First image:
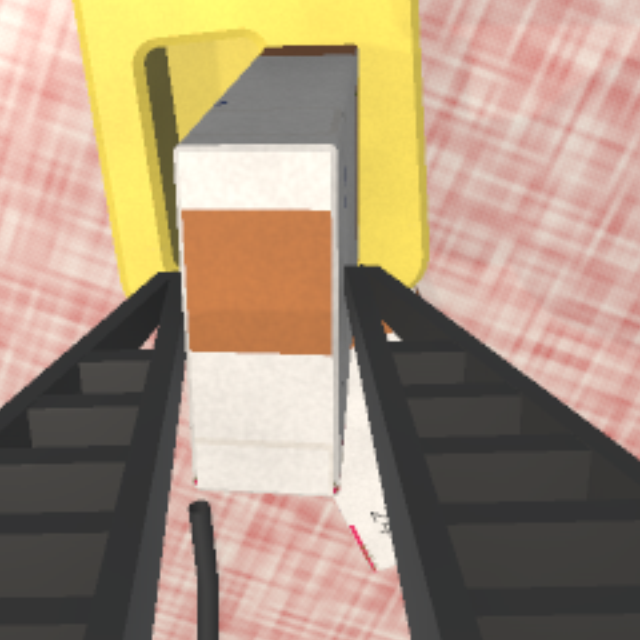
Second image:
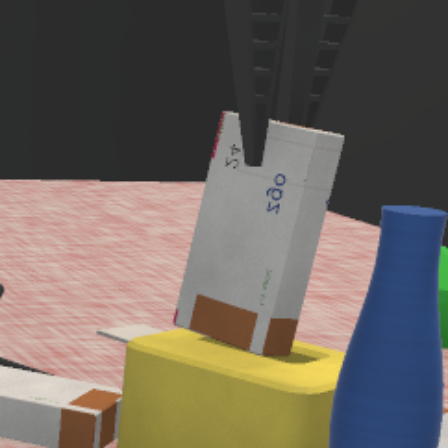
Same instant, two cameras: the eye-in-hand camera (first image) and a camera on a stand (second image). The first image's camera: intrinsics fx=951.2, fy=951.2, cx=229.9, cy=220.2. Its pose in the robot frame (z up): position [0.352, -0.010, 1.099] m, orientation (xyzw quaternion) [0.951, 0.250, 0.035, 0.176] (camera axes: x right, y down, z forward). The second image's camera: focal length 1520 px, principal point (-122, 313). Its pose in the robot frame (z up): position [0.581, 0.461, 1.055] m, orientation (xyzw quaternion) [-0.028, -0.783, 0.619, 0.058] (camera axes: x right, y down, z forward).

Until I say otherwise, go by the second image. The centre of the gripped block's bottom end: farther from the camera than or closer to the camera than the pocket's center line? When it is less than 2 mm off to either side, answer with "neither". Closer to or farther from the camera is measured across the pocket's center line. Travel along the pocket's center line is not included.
Closer

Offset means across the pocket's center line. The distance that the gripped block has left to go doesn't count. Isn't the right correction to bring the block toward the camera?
No

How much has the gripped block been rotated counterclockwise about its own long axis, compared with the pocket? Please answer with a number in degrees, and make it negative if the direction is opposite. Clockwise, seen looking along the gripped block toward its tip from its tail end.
-4

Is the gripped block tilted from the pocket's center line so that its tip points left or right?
Left

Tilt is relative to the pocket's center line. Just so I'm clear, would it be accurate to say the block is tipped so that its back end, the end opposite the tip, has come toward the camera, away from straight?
No

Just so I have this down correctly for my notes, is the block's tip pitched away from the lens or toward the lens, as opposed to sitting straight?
Toward

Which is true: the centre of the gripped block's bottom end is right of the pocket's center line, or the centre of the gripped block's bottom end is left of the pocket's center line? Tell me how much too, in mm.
9.7 mm left

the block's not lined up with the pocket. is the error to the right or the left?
to the left

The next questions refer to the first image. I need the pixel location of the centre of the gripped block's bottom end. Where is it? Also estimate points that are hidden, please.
(312, 156)

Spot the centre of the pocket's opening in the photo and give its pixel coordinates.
(213, 162)

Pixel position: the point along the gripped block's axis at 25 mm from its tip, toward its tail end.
(301, 193)

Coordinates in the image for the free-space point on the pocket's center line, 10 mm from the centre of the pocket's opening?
(211, 179)

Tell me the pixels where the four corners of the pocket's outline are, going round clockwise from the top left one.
(140, 50), (257, 37), (281, 266), (174, 276)

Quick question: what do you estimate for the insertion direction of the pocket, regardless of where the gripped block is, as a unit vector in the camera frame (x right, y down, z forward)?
[0.02, -0.35, 0.94]

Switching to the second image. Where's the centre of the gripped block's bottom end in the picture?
(229, 340)

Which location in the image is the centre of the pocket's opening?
(256, 345)

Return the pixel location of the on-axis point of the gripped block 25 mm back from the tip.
(246, 272)

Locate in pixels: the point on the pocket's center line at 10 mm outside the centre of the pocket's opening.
(260, 318)

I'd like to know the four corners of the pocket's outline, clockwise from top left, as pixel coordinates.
(188, 335), (222, 328), (327, 355), (294, 363)

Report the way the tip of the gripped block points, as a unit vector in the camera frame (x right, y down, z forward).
[-0.19, 0.96, 0.19]

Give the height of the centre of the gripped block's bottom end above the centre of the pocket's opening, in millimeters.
4.4

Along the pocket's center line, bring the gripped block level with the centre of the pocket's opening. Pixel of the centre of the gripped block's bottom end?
(228, 352)

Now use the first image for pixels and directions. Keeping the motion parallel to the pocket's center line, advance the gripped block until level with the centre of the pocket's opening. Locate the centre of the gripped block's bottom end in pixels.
(311, 149)

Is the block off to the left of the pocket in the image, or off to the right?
It's off to the right.

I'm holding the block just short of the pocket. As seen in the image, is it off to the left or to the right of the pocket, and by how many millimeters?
To the right, 18.7 mm

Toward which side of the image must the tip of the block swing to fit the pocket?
Left
